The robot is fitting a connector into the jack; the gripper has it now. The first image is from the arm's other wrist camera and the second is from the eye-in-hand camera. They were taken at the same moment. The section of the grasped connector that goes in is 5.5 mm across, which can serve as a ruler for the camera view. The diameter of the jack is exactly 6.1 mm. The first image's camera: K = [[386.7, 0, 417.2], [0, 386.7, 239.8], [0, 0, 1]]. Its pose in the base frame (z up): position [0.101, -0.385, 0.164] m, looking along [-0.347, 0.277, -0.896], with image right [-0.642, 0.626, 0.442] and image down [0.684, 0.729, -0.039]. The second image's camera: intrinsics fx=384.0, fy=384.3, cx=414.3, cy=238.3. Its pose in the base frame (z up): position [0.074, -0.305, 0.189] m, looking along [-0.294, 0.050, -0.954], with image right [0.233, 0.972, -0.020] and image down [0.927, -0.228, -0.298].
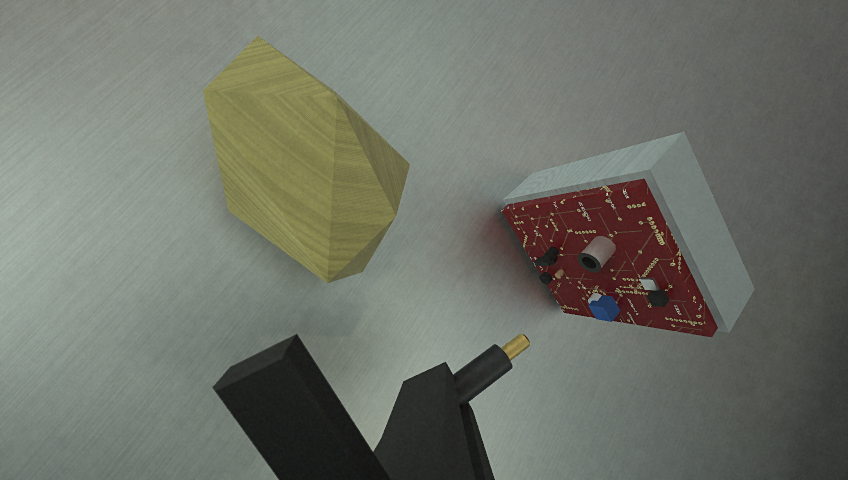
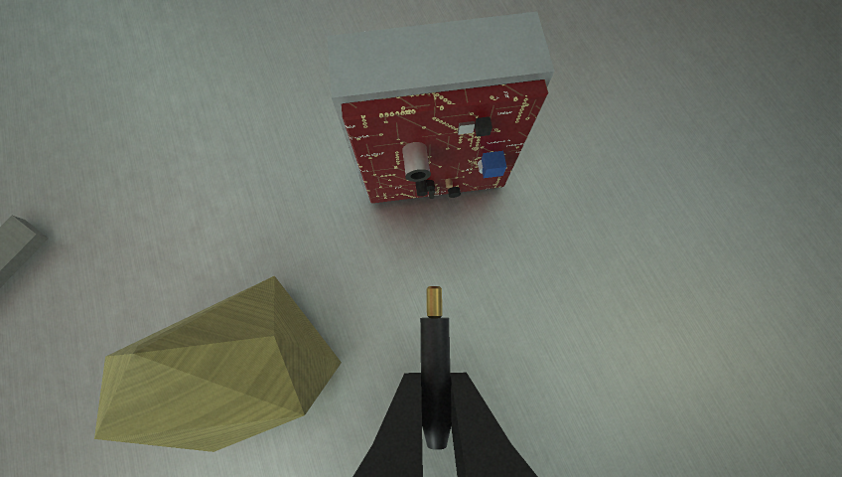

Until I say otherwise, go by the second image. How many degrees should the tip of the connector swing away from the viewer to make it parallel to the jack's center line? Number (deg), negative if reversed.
8
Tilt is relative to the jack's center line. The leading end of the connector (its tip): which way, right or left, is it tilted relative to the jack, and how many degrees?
Right, 7°
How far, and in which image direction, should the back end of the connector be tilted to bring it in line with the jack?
7° to the right
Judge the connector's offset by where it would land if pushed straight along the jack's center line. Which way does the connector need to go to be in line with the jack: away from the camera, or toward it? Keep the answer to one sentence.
It needs to go away from the camera.
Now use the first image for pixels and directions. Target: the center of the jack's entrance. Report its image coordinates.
(589, 262)
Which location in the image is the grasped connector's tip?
(526, 338)
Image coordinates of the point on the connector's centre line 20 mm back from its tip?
(483, 371)
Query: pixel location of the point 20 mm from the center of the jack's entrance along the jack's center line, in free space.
(561, 294)
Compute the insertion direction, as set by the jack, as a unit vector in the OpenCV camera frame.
[0.71, -0.60, 0.37]
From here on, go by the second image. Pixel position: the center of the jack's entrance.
(418, 175)
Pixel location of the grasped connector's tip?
(434, 286)
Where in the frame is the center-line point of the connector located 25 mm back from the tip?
(435, 359)
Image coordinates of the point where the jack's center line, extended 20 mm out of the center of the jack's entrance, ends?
(425, 223)
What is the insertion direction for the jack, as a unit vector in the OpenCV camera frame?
[-0.13, -0.95, 0.30]
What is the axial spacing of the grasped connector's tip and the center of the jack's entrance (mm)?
44.5
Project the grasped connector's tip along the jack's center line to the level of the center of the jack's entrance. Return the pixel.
(418, 173)
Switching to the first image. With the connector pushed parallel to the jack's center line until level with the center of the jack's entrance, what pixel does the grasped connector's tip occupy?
(591, 262)
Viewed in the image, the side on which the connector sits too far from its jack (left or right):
Right
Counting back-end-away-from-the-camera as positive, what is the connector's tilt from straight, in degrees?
3 degrees
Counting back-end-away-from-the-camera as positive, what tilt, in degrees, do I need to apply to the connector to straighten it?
-3 degrees
